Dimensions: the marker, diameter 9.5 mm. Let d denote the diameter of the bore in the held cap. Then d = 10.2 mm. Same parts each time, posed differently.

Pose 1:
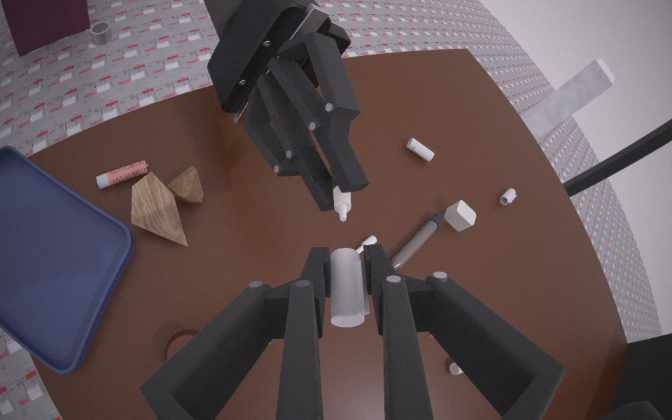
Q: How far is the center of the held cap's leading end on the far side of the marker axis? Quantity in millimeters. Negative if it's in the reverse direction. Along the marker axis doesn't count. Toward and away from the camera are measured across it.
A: 0.0
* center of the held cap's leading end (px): (344, 256)
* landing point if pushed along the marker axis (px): (343, 219)
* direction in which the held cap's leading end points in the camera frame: [-0.02, -0.70, 0.71]

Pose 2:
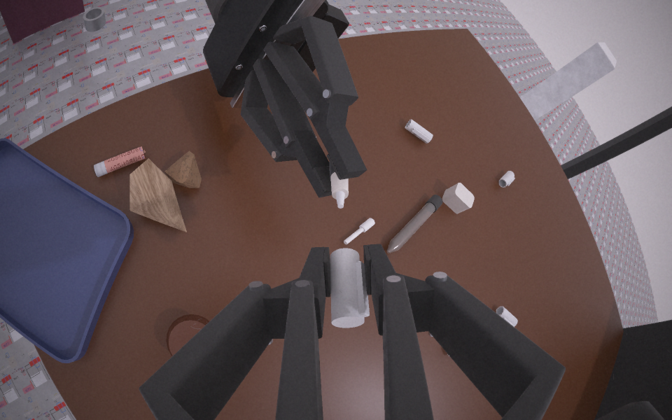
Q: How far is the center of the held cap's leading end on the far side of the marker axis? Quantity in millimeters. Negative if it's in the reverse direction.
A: 1.8
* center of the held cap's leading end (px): (344, 255)
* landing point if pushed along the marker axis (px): (342, 208)
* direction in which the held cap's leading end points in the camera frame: [-0.03, -0.75, 0.66]

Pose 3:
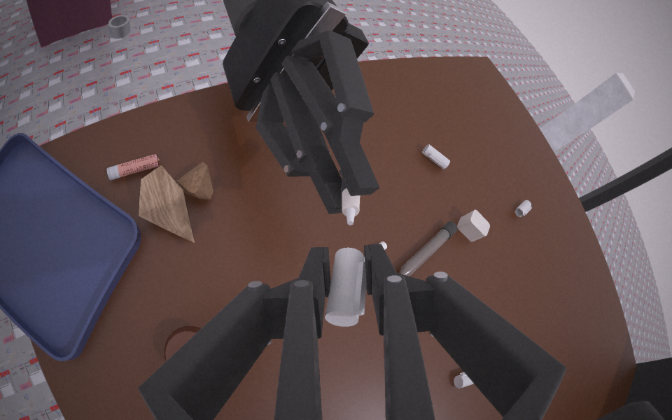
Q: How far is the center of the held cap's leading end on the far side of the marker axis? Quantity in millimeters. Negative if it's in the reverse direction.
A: 2.5
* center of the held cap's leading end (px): (349, 256)
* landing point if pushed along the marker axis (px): (350, 226)
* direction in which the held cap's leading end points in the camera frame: [0.12, -0.68, 0.72]

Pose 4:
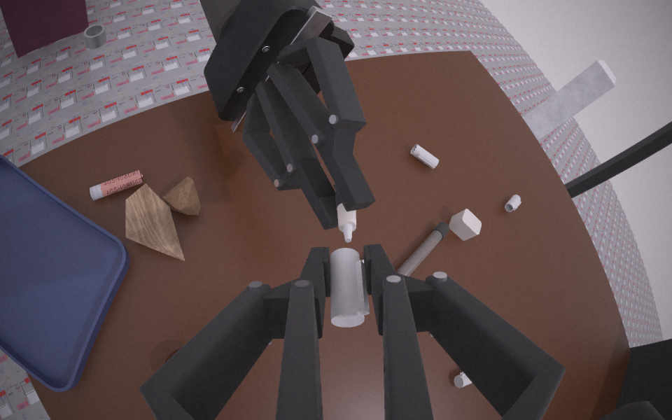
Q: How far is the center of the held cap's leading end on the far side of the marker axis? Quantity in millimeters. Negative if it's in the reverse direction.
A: 0.1
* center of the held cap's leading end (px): (344, 256)
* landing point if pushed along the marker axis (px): (344, 240)
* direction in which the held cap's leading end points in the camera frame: [-0.02, -0.71, 0.71]

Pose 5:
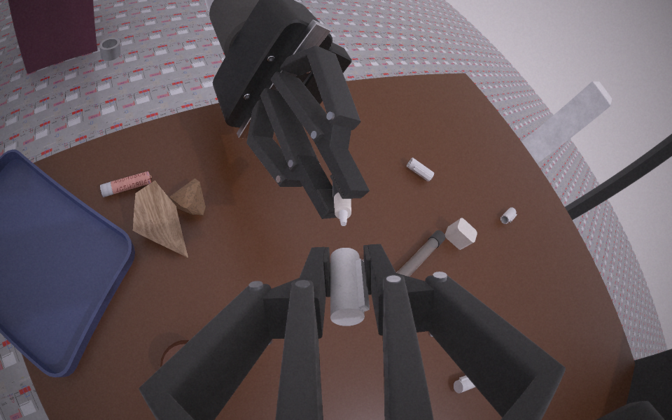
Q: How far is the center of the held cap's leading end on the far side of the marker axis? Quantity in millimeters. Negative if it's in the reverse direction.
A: 0.3
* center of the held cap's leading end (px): (344, 257)
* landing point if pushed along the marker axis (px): (343, 224)
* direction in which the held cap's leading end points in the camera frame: [-0.01, -0.63, 0.78]

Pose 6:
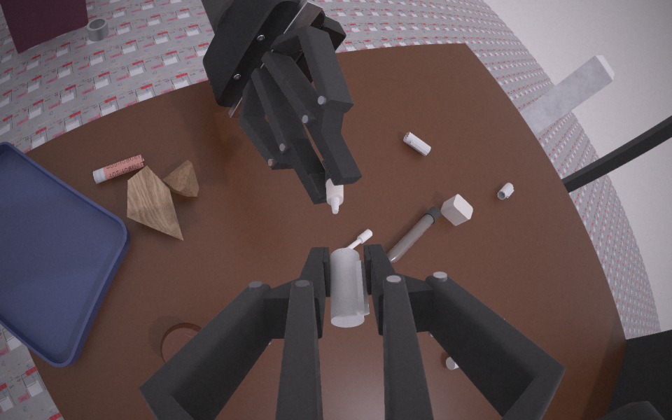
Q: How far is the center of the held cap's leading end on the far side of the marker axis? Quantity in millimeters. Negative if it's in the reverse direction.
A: 2.2
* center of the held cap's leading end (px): (344, 256)
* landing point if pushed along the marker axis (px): (342, 214)
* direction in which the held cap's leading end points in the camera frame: [-0.02, -0.71, 0.70]

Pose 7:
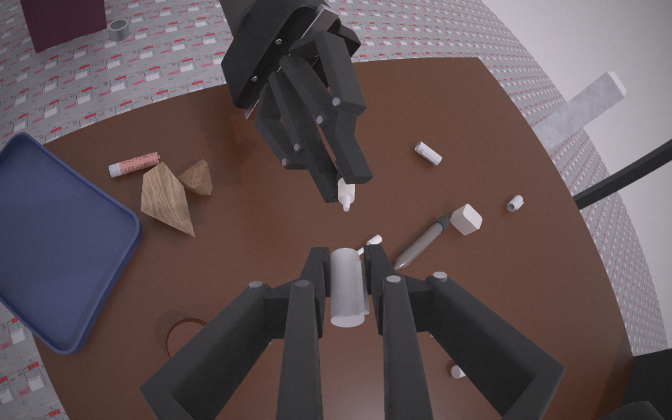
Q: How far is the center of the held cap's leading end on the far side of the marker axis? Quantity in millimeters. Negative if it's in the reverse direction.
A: 1.7
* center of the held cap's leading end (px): (344, 256)
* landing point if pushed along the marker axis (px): (345, 211)
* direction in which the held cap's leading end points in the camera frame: [-0.02, -0.70, 0.71]

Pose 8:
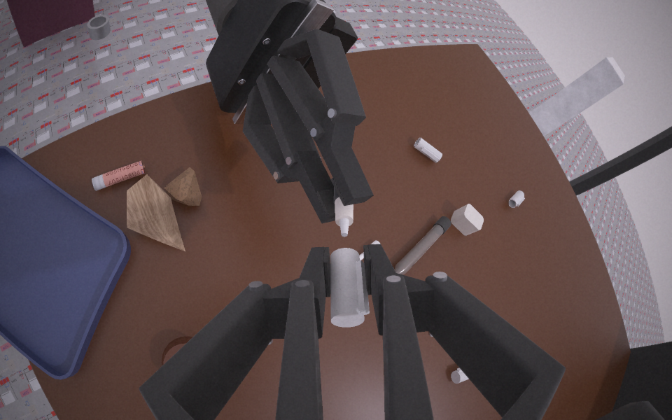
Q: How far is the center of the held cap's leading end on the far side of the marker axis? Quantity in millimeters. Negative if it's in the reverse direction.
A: 1.5
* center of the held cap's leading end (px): (344, 256)
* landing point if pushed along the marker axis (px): (344, 236)
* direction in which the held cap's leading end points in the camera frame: [-0.02, -0.70, 0.71]
